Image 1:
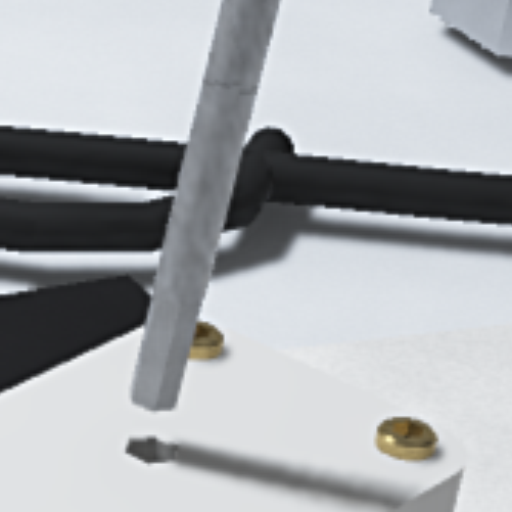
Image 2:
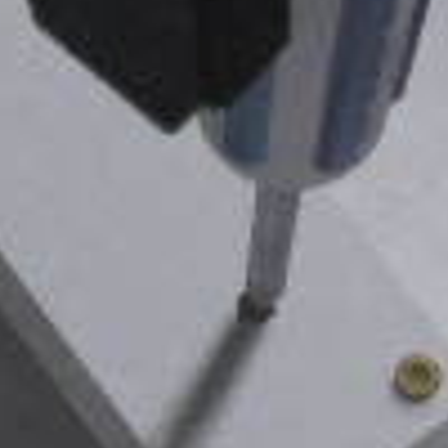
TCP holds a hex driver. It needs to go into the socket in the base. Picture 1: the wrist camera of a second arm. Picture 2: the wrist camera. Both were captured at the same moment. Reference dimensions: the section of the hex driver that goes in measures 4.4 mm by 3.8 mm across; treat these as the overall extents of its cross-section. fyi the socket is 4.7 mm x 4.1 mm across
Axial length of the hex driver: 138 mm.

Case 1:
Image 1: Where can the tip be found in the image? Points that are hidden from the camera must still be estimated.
(151,402)

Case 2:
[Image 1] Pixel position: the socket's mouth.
(152,449)

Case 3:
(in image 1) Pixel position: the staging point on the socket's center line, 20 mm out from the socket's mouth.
(186,231)

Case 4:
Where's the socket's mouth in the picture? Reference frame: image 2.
(256,305)

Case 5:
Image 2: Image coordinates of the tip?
(264,290)

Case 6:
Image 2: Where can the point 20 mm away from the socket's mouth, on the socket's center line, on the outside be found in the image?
(253,245)

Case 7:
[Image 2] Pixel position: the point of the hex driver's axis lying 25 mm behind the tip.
(272,236)

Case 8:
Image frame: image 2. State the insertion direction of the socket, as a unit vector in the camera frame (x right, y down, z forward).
[-0.02, 0.36, 0.93]

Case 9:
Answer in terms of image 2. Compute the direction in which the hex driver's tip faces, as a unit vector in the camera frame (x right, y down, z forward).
[-0.07, 0.26, 0.96]

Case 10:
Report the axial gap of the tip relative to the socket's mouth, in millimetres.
4.0

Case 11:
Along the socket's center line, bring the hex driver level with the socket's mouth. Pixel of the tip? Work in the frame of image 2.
(264,302)

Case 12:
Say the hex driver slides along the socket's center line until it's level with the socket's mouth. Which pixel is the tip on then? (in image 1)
(145,443)

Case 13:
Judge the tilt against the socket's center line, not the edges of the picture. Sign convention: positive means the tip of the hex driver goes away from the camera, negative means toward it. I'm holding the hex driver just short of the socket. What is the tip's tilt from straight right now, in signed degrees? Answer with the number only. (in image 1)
-4

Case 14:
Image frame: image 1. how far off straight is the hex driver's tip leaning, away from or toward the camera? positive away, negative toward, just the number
-4°

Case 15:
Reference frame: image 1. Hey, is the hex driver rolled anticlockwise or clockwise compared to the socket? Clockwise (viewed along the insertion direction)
Anticlockwise

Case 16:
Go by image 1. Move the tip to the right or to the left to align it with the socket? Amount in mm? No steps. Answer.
0.6 mm right

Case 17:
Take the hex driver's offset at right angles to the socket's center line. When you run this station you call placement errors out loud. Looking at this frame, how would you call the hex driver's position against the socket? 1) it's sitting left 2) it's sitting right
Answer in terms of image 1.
1

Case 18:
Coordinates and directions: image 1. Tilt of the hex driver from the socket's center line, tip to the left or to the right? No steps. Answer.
Left

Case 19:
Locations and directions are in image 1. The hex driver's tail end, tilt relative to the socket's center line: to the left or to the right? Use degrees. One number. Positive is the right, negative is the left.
5

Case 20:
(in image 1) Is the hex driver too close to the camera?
No.

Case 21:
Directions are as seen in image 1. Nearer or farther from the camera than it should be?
farther
